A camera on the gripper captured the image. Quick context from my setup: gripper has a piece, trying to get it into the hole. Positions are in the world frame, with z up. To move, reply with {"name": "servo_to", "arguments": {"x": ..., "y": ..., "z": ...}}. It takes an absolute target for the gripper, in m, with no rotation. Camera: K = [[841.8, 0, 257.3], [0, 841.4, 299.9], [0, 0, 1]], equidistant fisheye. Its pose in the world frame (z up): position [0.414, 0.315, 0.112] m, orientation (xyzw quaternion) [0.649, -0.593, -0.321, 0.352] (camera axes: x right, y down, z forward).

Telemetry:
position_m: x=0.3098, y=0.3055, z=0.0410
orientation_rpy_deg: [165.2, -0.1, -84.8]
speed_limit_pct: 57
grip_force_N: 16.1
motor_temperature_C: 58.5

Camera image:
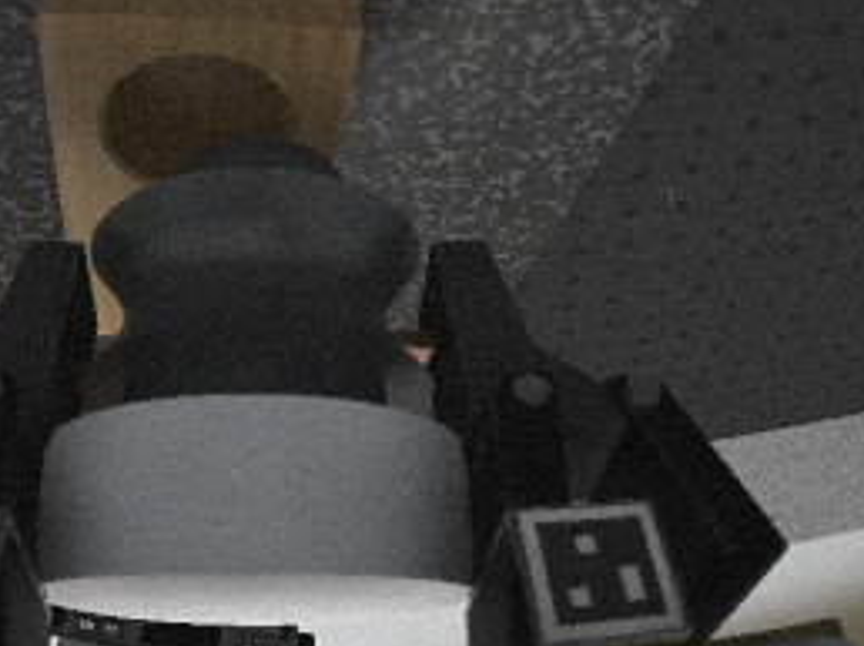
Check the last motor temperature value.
58.5 C
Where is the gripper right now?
x=0.3098, y=0.3055, z=0.0410
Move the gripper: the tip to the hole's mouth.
{"name": "servo_to", "arguments": {"x": 0.3157, "y": 0.3152, "z": 0.0341}}
